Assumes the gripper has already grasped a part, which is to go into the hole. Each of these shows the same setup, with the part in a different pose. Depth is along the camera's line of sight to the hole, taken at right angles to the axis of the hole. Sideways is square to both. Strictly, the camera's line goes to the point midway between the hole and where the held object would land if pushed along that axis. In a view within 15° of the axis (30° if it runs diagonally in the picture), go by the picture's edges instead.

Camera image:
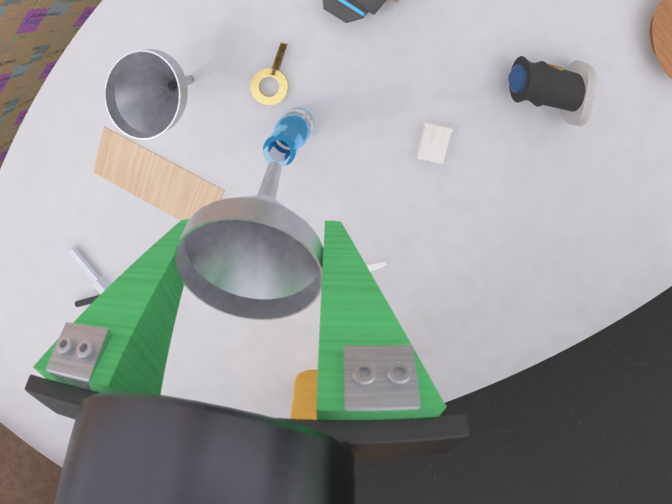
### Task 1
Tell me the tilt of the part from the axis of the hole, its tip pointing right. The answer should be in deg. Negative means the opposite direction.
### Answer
-8.4
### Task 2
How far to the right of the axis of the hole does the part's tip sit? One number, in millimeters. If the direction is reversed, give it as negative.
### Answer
2.5
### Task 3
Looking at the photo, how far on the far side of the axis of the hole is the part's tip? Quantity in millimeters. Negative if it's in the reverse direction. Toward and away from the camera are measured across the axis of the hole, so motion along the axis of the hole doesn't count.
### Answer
1.3
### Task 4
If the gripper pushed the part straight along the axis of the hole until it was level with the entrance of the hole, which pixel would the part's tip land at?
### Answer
[281, 155]
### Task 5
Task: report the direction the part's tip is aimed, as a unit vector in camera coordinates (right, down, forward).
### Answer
[0.00, -0.71, 0.71]

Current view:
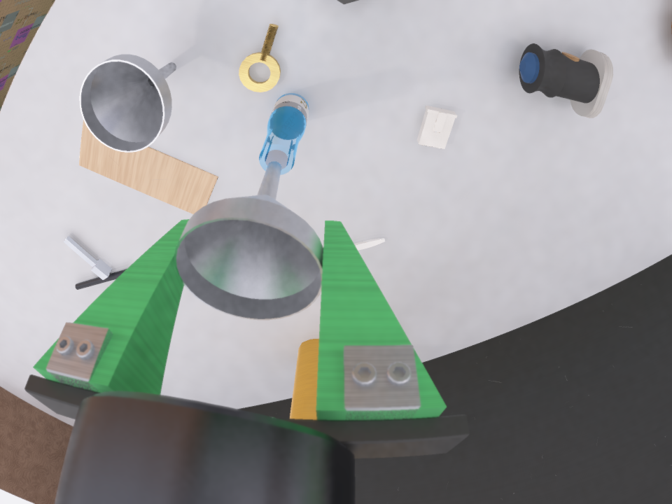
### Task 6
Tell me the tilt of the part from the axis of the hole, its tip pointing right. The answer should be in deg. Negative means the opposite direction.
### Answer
0.0
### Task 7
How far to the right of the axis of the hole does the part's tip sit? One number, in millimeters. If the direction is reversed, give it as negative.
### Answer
0.0
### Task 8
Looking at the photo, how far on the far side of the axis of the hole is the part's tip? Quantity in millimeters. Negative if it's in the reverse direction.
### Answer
0.0
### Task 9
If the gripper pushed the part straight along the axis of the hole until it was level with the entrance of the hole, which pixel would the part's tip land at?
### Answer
[276, 160]
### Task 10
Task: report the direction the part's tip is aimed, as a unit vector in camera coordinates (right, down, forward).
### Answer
[0.00, -0.71, 0.71]

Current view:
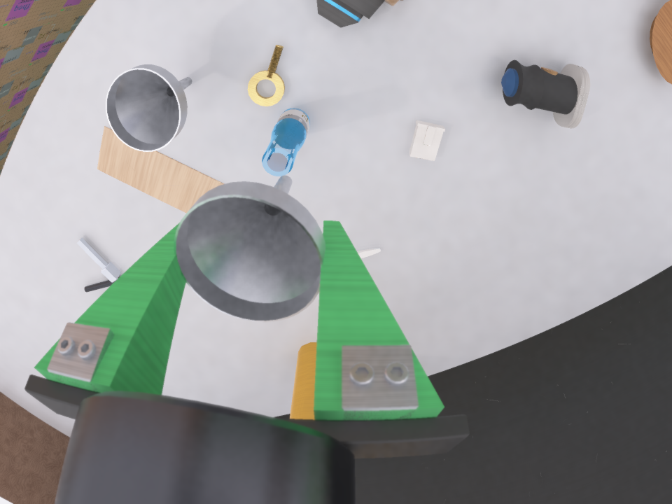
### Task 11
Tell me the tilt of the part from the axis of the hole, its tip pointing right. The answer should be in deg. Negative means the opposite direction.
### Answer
3.9
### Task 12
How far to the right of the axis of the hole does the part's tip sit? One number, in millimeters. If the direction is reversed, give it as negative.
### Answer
7.7
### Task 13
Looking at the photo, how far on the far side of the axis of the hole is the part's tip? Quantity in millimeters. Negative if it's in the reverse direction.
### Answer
-5.6
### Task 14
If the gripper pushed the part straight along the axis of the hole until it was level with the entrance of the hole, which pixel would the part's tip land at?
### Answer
[293, 158]
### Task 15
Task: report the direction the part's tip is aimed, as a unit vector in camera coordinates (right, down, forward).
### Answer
[0.06, -0.56, 0.82]

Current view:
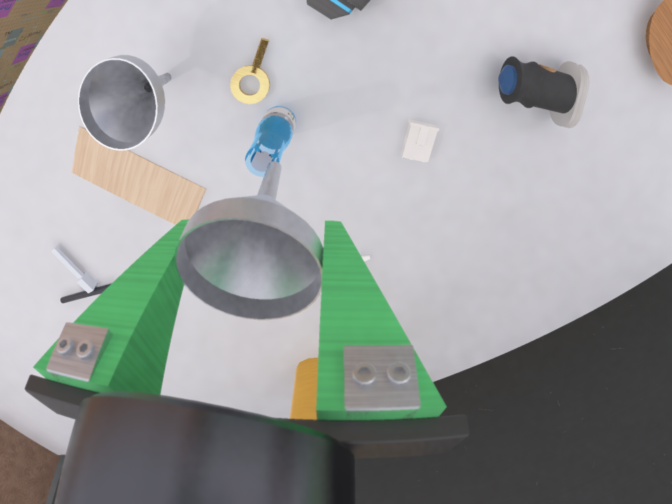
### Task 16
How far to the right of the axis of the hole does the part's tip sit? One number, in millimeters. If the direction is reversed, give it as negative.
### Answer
7.2
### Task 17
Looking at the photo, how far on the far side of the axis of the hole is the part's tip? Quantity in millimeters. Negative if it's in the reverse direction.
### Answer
-4.9
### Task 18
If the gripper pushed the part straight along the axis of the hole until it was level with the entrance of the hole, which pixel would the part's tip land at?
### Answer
[277, 158]
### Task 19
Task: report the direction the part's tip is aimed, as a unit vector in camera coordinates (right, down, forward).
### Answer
[0.00, -0.71, 0.71]

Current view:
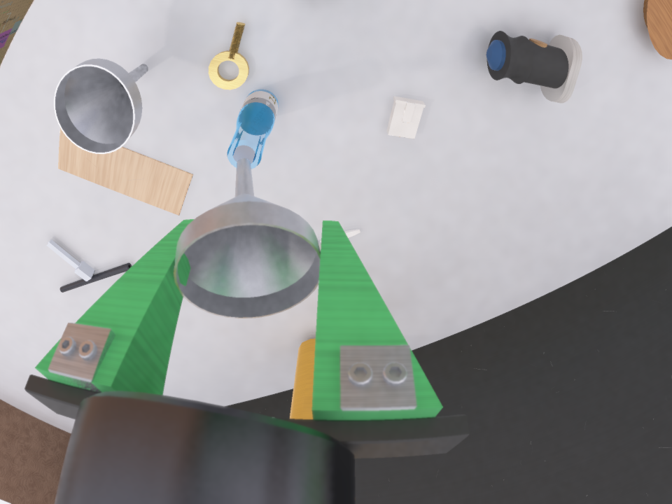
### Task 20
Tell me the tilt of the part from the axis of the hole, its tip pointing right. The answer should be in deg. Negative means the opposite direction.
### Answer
-10.1
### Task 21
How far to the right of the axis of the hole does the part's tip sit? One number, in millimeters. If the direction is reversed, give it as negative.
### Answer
1.1
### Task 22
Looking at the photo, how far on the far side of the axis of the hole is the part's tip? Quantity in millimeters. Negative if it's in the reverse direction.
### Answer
-2.2
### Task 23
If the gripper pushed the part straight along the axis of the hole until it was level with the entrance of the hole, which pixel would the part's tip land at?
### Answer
[247, 152]
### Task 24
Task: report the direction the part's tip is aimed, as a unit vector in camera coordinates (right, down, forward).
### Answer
[-0.22, -0.74, 0.64]

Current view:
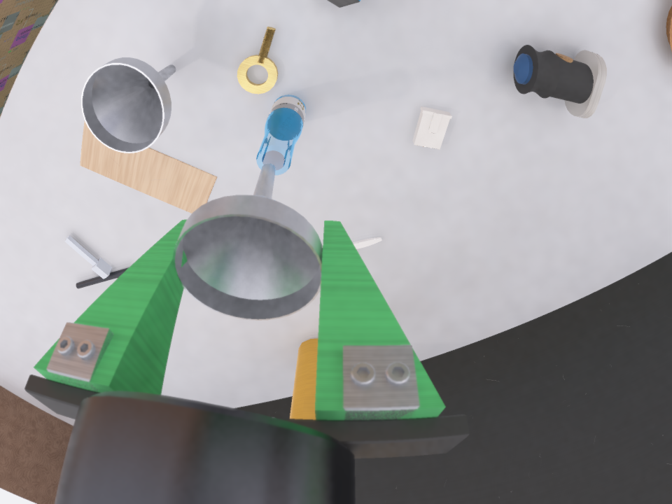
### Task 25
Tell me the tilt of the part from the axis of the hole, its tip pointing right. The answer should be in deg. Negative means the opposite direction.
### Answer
-1.8
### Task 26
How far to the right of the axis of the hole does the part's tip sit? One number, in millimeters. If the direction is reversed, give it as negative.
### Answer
-1.1
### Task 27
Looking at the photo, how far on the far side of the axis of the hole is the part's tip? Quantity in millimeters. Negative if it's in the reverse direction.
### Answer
-0.9
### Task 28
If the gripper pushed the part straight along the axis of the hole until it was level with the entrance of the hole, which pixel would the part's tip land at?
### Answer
[271, 158]
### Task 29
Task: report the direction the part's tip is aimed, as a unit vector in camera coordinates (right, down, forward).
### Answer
[-0.04, -0.69, 0.73]

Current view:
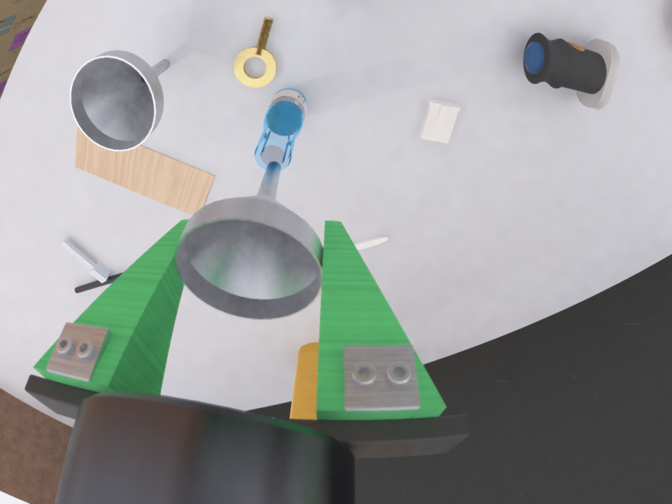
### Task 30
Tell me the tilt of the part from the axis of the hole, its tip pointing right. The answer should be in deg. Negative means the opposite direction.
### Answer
-0.1
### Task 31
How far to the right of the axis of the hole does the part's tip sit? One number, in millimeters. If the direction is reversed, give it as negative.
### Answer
2.2
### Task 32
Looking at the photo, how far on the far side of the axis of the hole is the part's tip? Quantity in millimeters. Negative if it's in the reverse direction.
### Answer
5.2
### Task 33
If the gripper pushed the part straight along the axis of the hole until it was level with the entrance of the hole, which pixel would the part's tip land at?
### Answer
[274, 165]
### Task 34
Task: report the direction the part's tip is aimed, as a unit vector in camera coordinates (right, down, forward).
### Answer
[0.00, -0.71, 0.71]
